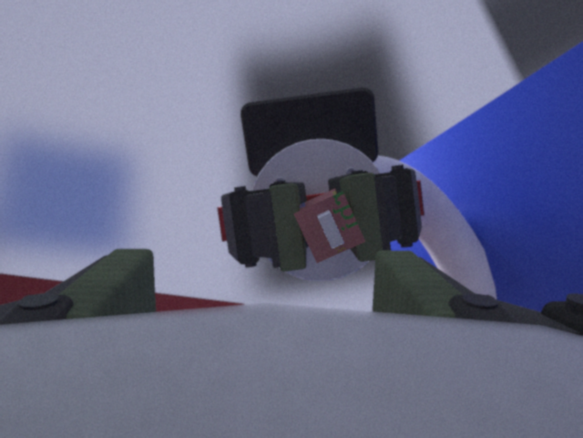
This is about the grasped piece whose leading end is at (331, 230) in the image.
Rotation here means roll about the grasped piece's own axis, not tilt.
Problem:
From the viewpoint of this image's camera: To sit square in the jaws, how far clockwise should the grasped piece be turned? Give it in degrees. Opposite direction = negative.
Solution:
17
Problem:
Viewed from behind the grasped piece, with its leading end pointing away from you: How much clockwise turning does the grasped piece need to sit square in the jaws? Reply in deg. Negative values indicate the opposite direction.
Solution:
-17
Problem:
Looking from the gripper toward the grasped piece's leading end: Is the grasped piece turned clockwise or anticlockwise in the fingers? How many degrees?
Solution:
clockwise, 17°
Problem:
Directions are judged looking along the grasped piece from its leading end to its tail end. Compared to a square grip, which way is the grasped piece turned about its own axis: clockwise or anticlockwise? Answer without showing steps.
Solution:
anticlockwise
